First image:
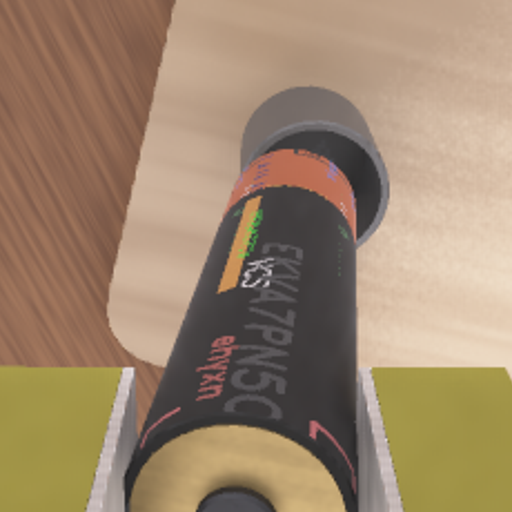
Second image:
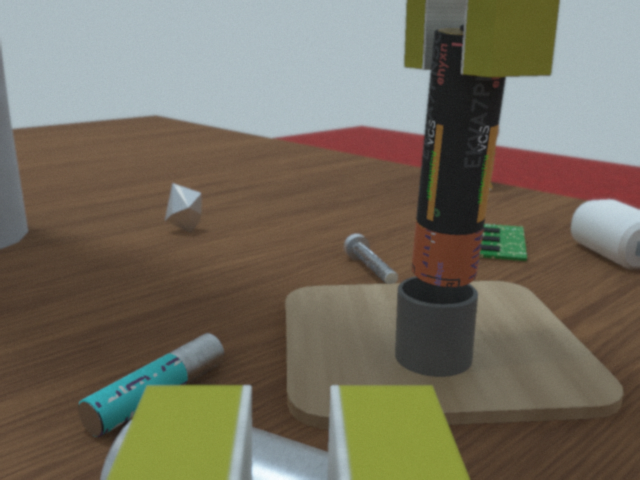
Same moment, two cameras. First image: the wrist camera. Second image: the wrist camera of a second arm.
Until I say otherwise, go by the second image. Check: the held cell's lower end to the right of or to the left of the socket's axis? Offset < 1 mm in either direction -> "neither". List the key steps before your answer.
Tip at (443, 272), socket at (437, 289)
Gap along the axis ≈ 6.9 mm
Pushed straight in, it lands at (442, 294)
Its miss has a component of 5.0 px to the right
Scale that way ≈ 3.51 px/mm
Offset = 5.0 / 3.51 = 1.4 mm
=> Right

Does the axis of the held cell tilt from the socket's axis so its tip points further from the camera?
Yes

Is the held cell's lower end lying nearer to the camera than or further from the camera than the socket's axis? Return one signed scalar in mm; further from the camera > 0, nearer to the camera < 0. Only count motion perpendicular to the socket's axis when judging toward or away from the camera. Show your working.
The second image: tip at (443, 272), socket at (437, 289)
The first image: tip at (293, 207), socket at (314, 194)
Let g be the gap along the axis, d the offset away from the second image's camera, and s the offset to the right in the second image
s ≈ 1.4 mm
In the second image it looks 5.0 mm out along the axis: 0.92 g + 0.39 d = 5.0
In the first image it looks -3.5 mm across the axis (right is positive): 0.75 d - 0.66 s = -3.5
Solving: g = 6.9 mm, d = -3.4 mm
=> -3.4

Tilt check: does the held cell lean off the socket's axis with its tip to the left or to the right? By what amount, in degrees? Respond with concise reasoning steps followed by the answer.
Tip at (443, 272)
50 mm back along its center line: (465, 94)
If it were straight, that would be at (455, 91)
The difference has a component of 9.7 px to the right
At about 4.04 px/mm, that's 9.7 / 4.04 = 2.4 mm
Its tail end leans asin(2.4 / 50) = 3° that way, so its tip points to the left
=> 3 deg left

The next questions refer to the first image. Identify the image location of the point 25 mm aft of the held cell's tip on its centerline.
(279, 283)

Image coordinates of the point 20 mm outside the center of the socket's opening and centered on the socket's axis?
(324, 247)

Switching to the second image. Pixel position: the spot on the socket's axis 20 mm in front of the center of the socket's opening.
(441, 224)

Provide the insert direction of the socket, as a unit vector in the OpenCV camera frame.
[0.00, 0.95, 0.32]

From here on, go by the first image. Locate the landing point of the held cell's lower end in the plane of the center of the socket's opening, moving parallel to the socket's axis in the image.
(291, 191)

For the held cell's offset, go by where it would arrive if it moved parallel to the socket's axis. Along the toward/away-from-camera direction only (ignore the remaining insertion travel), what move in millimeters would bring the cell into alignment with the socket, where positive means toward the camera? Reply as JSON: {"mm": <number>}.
{"mm": -1.0}

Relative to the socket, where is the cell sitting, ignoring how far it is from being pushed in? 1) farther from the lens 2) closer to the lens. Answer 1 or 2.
2
